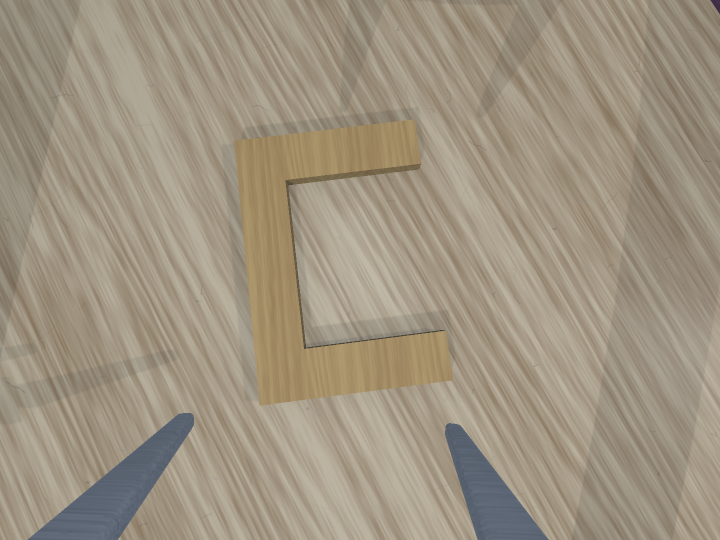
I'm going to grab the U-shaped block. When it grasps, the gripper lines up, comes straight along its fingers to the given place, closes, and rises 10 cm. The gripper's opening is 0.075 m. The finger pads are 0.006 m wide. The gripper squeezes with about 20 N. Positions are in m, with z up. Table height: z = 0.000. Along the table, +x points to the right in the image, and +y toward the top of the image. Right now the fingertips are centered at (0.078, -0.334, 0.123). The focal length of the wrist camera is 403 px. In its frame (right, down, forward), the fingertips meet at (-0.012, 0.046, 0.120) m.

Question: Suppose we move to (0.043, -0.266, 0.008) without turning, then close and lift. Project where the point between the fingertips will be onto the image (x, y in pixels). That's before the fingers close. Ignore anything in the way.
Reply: (280, 253)

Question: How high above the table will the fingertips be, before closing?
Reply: 0.008 m

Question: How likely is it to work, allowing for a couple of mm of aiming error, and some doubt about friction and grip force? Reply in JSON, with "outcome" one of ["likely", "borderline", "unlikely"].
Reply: {"outcome": "borderline"}
